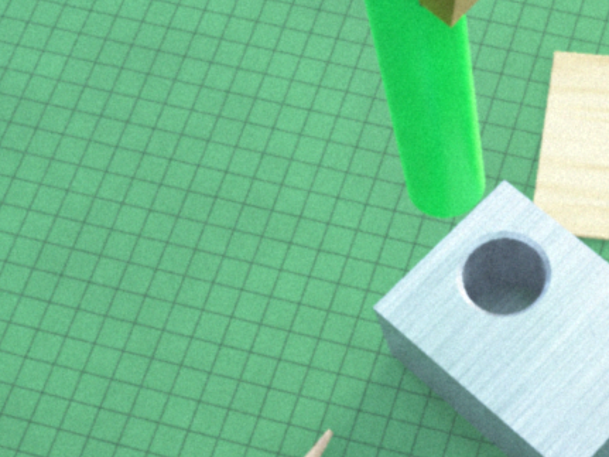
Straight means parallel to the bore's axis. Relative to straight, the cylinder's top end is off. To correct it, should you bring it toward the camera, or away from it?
toward
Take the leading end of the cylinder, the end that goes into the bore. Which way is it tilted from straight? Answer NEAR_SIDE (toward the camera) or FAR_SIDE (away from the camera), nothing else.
NEAR_SIDE
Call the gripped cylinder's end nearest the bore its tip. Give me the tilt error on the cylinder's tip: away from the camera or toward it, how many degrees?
Toward the camera, 5°
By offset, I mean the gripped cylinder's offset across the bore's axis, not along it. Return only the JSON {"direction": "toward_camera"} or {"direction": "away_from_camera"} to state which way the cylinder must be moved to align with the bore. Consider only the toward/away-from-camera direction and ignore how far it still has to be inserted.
{"direction": "toward_camera"}
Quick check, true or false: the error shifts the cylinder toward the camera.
False
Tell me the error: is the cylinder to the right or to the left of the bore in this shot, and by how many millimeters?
To the left, 10.3 millimeters
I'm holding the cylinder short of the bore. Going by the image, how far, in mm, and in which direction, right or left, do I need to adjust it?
10.3 mm, right
